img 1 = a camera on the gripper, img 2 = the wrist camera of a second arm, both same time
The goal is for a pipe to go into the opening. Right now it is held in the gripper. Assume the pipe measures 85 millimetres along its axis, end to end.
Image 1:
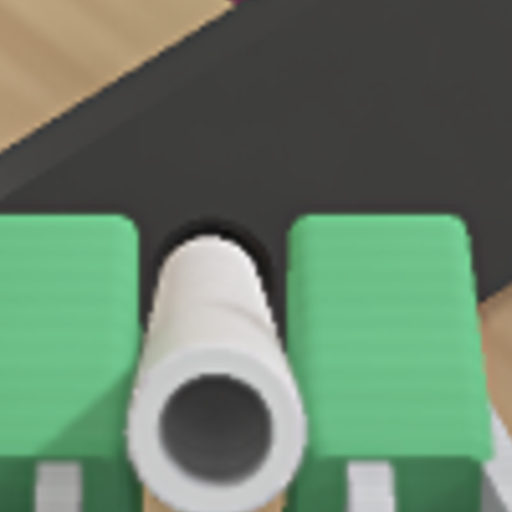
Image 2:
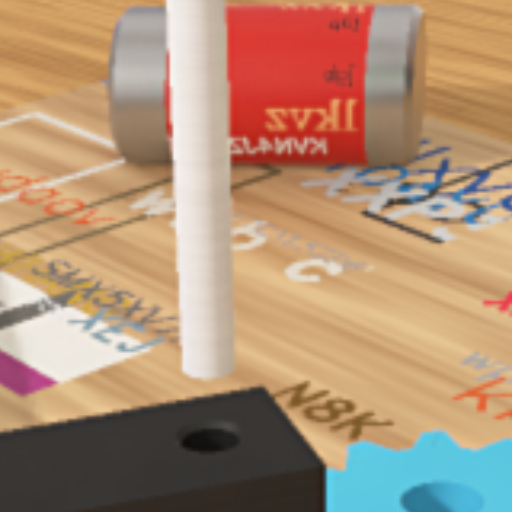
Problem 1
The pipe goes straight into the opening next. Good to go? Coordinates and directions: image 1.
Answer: Yes. It's lined up and straight, so slide it straight in.
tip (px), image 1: (208, 286)
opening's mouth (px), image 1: (211, 280)
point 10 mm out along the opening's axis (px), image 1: (212, 289)
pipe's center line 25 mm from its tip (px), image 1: (209, 313)
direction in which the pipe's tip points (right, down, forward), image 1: [0.00, -0.09, 1.00]
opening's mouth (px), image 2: (210, 436)
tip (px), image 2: (209, 367)
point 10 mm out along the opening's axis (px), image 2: (207, 362)
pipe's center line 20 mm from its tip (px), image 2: (203, 210)
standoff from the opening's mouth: 9.5 mm
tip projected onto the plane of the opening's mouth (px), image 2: (211, 437)
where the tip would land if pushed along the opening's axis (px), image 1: (208, 278)

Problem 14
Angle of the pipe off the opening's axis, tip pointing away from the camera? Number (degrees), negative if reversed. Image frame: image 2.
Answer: 0.0
